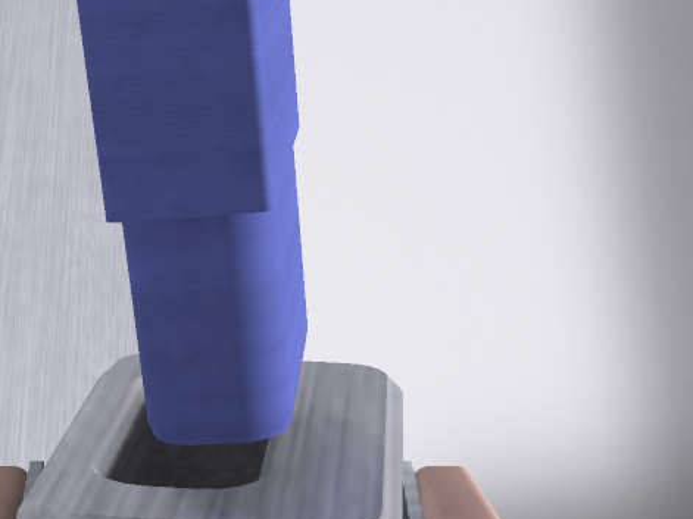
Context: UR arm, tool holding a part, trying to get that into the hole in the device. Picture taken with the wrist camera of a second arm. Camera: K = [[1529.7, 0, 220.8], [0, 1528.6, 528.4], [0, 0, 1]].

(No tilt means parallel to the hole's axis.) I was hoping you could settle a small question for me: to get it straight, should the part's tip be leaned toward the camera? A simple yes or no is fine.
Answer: Yes
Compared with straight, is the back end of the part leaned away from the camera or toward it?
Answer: Toward the camera
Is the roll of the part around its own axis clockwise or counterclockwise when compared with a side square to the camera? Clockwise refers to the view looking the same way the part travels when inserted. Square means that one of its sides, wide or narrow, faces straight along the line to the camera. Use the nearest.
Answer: clockwise
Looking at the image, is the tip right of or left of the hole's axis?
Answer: right
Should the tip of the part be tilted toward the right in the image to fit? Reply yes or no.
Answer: no
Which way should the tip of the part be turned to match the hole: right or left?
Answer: Left
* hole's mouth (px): (195, 422)
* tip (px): (234, 384)
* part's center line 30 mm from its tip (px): (200, 58)
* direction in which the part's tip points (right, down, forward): [0.10, 0.90, 0.43]
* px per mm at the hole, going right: 10.4
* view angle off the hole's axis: 71°
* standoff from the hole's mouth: 4.0 mm
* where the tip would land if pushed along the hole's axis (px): (233, 424)
